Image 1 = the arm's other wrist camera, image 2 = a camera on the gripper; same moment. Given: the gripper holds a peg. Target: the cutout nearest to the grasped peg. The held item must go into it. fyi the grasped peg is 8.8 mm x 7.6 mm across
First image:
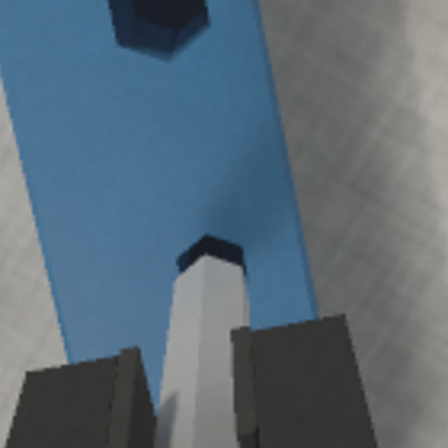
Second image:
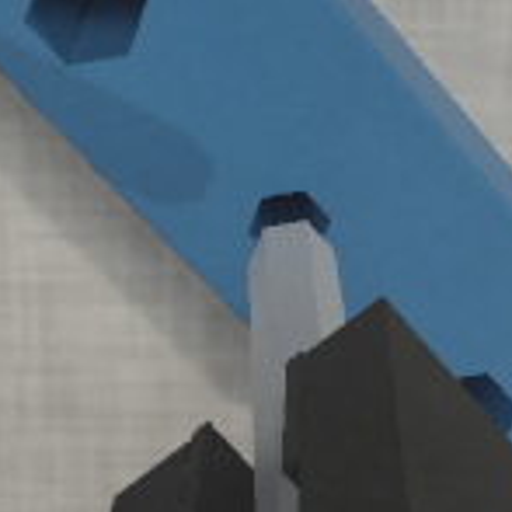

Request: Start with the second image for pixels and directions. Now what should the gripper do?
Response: It's lined up and straight, so guide it straight in.
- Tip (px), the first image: (212, 291)
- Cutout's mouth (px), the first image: (213, 270)
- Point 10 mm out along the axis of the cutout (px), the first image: (211, 300)
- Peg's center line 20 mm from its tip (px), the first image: (209, 361)
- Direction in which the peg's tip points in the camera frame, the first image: [0.02, -0.19, 0.98]
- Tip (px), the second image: (291, 257)
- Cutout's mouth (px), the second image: (288, 227)
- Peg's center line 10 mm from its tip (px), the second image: (295, 304)
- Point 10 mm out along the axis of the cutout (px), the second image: (292, 269)
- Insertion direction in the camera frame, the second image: [-0.06, -0.35, 0.94]
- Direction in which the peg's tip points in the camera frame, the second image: [-0.06, -0.35, 0.94]
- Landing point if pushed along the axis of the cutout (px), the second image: (288, 227)
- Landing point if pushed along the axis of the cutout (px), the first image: (213, 270)

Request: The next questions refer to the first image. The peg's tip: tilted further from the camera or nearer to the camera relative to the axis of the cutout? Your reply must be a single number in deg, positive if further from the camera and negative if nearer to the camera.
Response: 0
